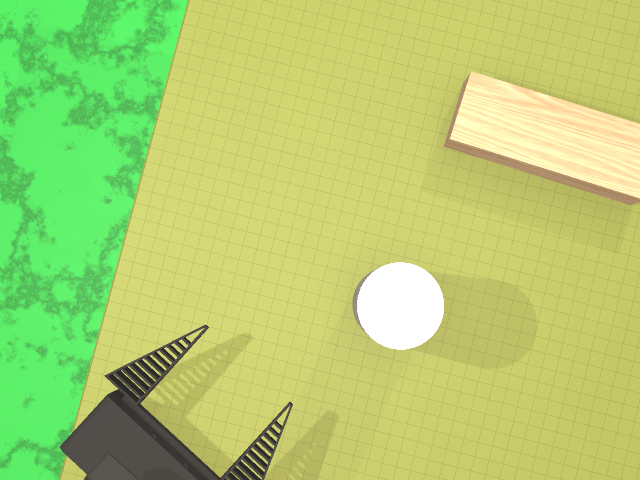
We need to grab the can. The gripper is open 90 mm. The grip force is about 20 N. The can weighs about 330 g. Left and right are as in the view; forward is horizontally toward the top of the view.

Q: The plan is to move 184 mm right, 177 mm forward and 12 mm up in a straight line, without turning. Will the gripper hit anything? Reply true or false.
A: true
